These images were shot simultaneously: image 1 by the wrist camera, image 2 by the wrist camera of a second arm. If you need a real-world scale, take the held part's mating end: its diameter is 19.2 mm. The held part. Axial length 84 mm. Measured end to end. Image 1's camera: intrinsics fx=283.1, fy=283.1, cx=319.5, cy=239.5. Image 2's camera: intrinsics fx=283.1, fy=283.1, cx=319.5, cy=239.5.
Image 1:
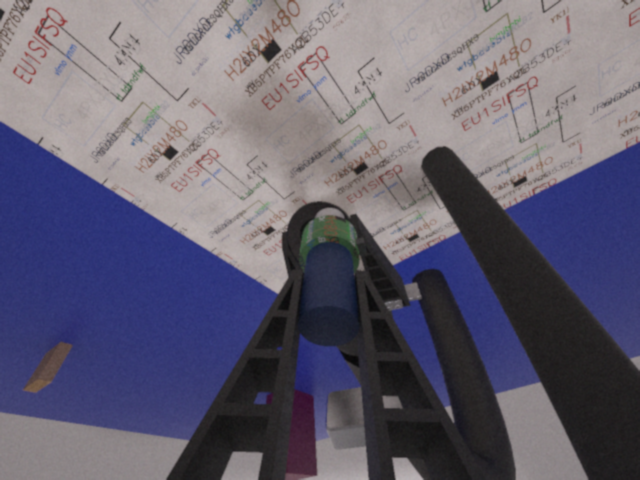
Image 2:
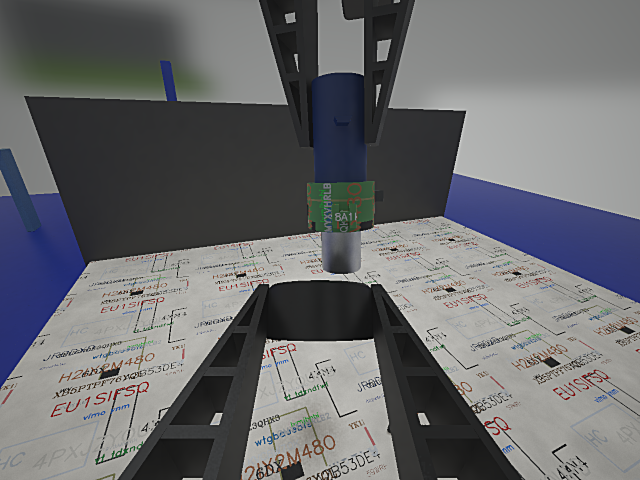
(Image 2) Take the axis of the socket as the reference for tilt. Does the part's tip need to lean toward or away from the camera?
It needs to lean toward the camera.
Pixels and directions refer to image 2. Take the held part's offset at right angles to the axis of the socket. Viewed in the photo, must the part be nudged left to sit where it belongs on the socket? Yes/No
Yes
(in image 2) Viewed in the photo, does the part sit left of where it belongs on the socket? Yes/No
No
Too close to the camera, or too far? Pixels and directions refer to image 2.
Too far.
